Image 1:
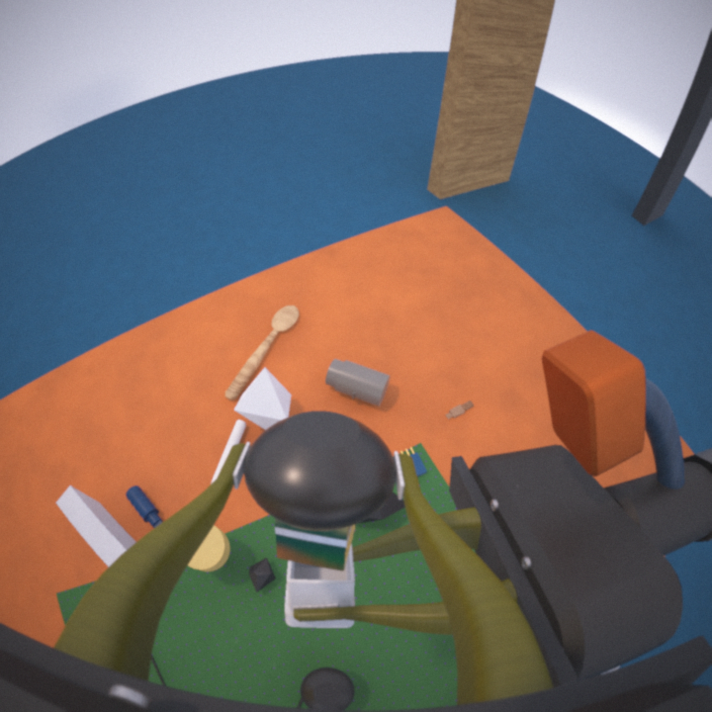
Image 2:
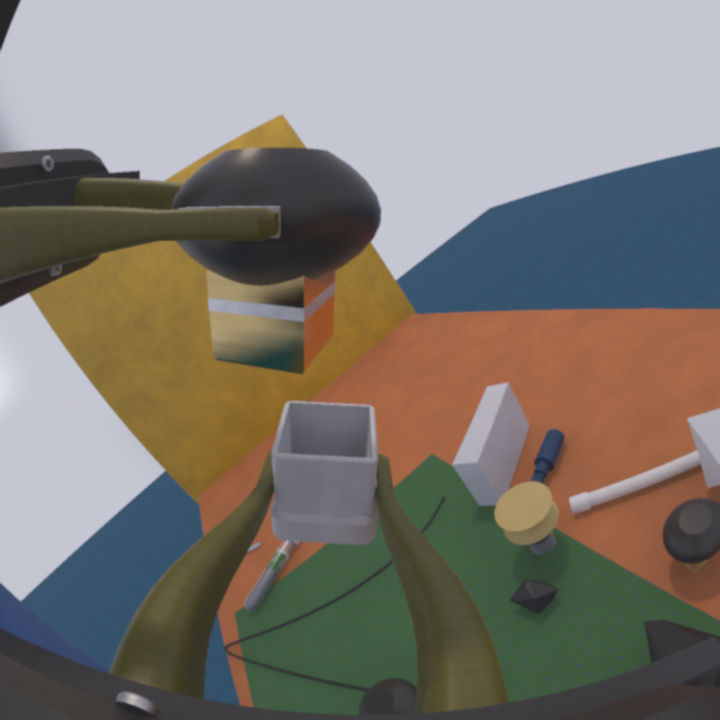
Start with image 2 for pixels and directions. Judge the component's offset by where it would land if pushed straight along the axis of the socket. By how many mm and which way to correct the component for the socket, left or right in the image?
11.3 mm right
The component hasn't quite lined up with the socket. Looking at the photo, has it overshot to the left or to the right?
It has overshot to the left.
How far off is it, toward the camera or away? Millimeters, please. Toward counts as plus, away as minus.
-2.6 mm
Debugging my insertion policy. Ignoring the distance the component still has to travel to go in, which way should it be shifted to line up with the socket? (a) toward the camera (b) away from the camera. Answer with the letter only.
a
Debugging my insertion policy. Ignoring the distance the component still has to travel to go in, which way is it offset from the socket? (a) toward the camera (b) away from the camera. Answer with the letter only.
b
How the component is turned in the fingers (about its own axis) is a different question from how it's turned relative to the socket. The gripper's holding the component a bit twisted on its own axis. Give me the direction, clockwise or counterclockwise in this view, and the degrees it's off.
Clockwise, 10.1°
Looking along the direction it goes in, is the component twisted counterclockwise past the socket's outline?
No.
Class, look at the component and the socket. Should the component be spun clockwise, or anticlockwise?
anticlockwise
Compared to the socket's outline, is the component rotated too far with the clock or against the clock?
with
